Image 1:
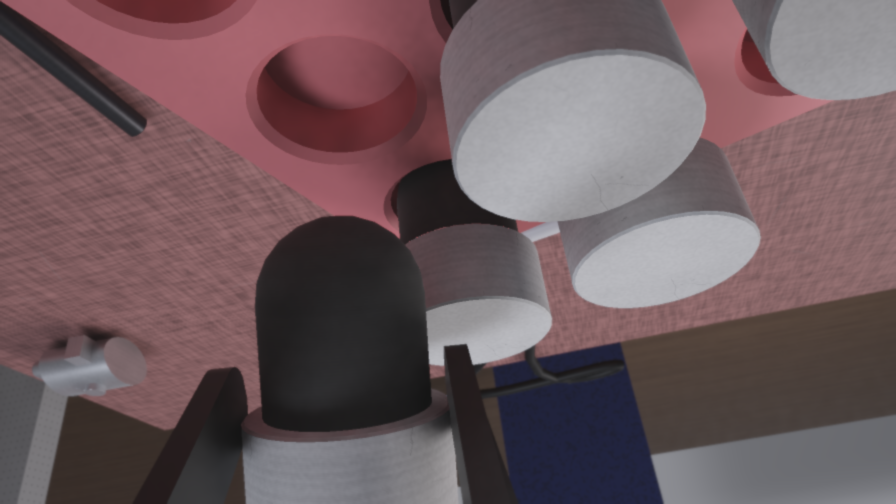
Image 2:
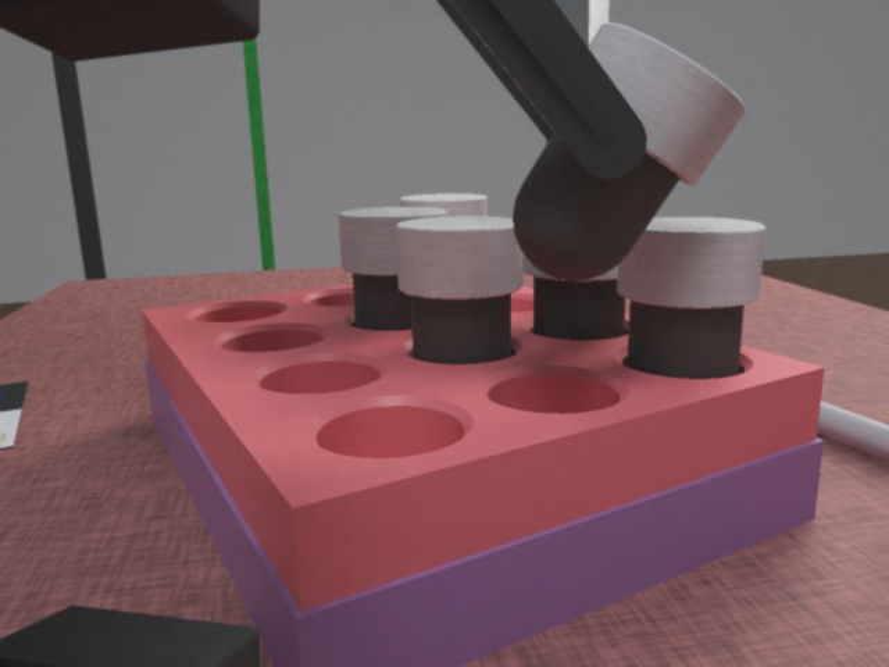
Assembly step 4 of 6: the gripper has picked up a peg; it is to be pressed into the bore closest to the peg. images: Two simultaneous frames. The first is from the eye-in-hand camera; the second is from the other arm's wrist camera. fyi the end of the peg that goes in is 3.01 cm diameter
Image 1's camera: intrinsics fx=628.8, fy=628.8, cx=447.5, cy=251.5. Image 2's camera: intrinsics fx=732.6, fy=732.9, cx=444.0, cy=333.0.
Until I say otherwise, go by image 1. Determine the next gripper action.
Swing the peg's rear end 3° to the left and 32° toward the viewer, pivoting on its tip. Shift the peg 3.0 mm away from the viewer. Then guide it straight in.
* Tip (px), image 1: [336, 216]
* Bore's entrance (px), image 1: [338, 107]
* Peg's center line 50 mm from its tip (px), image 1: [354, 492]
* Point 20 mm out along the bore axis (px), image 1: [340, 182]
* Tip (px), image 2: [542, 269]
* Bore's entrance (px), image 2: [553, 387]
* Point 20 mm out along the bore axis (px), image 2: [554, 310]
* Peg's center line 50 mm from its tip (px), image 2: [663, 82]
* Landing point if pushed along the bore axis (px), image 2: [540, 387]
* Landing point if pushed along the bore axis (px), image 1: [334, 96]
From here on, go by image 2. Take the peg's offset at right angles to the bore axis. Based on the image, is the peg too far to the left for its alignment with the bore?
Yes
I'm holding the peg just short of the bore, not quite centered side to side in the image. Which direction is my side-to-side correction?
Rightward.
